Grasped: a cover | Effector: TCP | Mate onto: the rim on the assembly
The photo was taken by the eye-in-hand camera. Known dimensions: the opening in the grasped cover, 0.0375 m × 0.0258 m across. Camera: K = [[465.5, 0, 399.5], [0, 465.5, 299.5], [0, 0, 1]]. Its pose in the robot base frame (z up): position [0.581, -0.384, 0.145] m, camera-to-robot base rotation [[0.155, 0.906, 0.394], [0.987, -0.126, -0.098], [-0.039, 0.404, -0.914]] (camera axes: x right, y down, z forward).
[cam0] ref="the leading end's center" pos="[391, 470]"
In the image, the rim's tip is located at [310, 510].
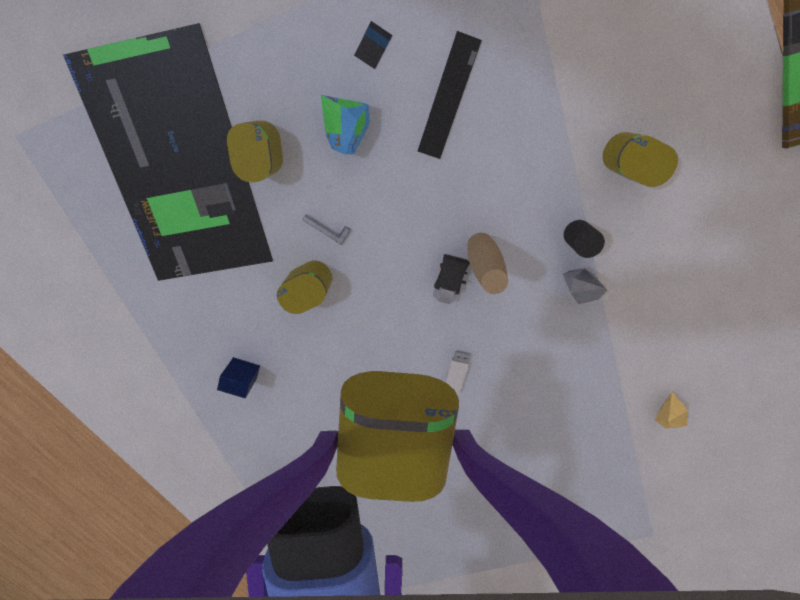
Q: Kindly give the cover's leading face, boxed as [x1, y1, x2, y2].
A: [336, 443, 445, 502]

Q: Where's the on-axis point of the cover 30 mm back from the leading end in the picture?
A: [399, 403]

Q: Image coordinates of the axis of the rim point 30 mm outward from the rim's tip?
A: [298, 445]

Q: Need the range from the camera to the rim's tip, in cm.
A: 19.6 cm

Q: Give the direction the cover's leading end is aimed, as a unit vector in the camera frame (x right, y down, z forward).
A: [-0.10, 0.92, 0.37]

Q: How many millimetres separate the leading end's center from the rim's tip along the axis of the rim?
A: 12.8 mm

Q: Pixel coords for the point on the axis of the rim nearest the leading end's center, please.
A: [305, 483]

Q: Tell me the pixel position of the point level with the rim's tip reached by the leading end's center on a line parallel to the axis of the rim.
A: [394, 497]

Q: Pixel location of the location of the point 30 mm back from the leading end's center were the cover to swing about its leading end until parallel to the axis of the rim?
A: [383, 401]

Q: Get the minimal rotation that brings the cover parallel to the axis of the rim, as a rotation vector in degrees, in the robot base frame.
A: [-1, -1, 10]

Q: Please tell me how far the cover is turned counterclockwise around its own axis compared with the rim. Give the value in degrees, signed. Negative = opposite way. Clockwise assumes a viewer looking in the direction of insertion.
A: -1

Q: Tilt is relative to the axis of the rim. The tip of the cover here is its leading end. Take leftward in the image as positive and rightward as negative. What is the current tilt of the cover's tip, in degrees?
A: 10°

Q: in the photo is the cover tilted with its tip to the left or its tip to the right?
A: left

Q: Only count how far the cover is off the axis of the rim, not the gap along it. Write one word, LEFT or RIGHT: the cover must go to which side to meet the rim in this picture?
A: LEFT

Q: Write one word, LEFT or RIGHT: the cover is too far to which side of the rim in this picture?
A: RIGHT

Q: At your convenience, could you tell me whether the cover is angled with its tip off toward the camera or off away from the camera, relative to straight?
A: Away

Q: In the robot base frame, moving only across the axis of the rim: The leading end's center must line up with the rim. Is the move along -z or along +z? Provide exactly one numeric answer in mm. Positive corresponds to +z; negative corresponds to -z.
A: 5.2

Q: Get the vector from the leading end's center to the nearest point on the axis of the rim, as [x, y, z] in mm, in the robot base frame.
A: [-2.6, -31.3, 5.2]

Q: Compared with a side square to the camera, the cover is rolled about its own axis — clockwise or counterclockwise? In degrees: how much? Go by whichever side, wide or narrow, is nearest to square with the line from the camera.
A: counterclockwise, 5 degrees

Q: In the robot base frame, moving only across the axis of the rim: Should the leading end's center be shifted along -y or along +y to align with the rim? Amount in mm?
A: -y, 31.3 mm
